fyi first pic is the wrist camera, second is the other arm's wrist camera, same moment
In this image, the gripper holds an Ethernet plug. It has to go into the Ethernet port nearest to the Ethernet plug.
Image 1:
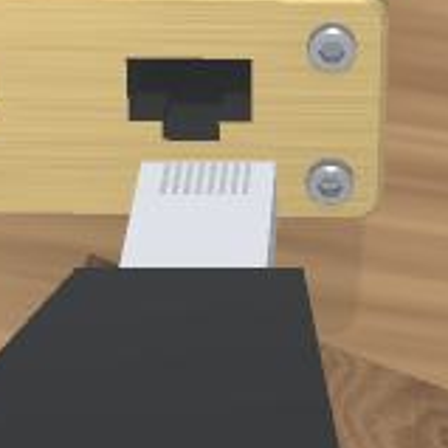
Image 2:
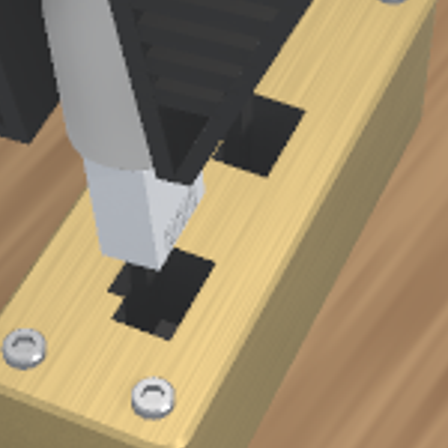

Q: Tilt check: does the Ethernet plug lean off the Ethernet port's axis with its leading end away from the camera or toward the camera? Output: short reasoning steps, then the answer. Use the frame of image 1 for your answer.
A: Leading end at [210, 189]
10 mm back along its center line: [197, 279]
If it were straight, that would be at [197, 269]
The difference has a component of 9.7 px away from the camera
At about 10.08 px/mm, that's 9.7 / 10.08 = 1.0 mm
Its tail end leans asin(1.0 / 10) = 6° that way, so its leading end points toward the camera
Answer: toward
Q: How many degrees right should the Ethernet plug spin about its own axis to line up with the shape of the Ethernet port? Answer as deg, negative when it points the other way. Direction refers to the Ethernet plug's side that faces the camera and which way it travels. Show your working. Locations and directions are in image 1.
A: Across its leading end, its midline runs from [144, 189] to [276, 189]
Matched to the Ethernet port, that would run from [144, 188] to [276, 190]
So it's rolled about 1° left
Answer: 1
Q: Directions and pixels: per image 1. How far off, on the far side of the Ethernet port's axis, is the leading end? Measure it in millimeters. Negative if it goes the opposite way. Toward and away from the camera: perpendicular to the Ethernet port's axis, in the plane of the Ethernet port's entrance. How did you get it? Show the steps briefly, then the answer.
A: Image 1: leading end at [210, 189], Ethernet port at [189, 90]
Image 2: leading end at [154, 224], Ethernet port at [164, 290]
Let g be the gap along the axis, d the offset away from image 1's camera, and s the offset to the right in image 1
s ≈ 3.6 mm
In image 1 it looks 7.9 mm out along the axis: 0.57 g + 0.82 d - 0.02 s = 7.9
In image 2 it looks -0.9 mm across the axis (right is positive): -0.8 d - 0.6 s = -0.9
Solving: g = 16.3 mm, d = -1.6 mm
Answer: -1.6
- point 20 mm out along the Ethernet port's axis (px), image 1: [161, 226]
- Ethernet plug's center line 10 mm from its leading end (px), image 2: [143, 158]
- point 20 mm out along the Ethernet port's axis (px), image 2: [161, 173]
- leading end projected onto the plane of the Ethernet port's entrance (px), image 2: [157, 317]
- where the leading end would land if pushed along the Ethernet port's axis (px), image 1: [227, 82]
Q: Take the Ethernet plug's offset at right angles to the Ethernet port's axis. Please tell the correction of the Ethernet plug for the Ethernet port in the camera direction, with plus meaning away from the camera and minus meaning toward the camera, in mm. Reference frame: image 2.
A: +3.8 mm
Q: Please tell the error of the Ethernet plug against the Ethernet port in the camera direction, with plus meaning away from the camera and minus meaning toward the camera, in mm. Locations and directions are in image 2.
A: -3.8 mm
